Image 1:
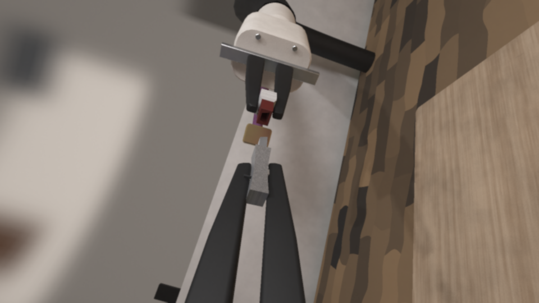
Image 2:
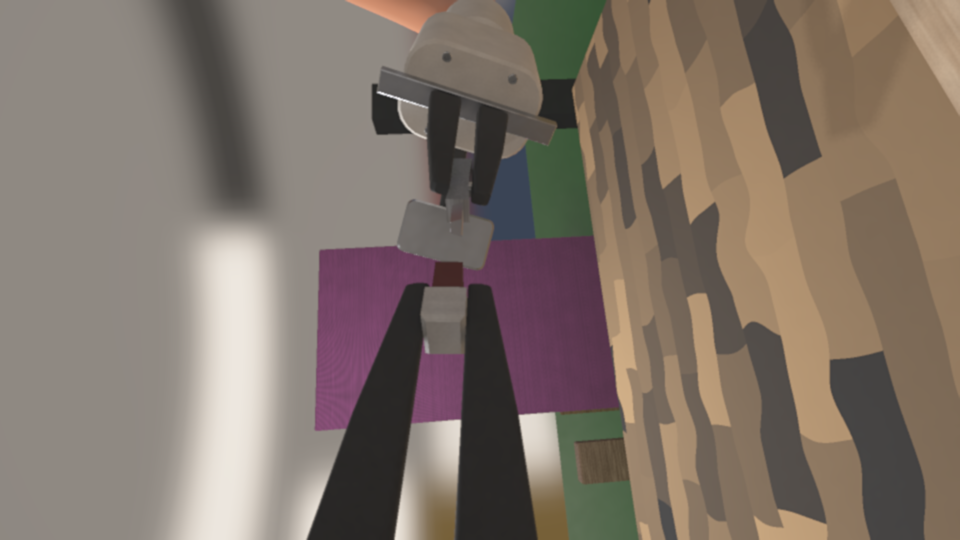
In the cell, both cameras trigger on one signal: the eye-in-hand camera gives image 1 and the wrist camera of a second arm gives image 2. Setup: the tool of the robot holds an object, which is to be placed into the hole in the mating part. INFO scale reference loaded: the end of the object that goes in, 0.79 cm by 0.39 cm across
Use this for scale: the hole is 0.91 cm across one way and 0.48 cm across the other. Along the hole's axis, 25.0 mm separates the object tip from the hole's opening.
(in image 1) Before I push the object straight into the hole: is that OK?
Yes. It's lined up and straight, so guide it straight in.
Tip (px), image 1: x=262, y=141
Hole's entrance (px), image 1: x=264, y=117
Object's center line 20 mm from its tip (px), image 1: x=259, y=165
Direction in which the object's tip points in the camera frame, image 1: [0.04, -0.65, 0.76]
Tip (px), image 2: x=456, y=228
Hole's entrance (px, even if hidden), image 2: x=450, y=276
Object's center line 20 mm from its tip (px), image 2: x=459, y=197
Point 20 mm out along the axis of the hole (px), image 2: x=454, y=236
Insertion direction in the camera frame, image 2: [-0.02, 0.66, -0.75]
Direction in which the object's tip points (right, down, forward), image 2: [-0.02, 0.66, -0.75]
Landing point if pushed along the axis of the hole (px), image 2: x=451, y=277
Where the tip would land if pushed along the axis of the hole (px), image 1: x=264, y=117

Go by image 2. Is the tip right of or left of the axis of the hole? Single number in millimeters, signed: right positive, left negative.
0.4
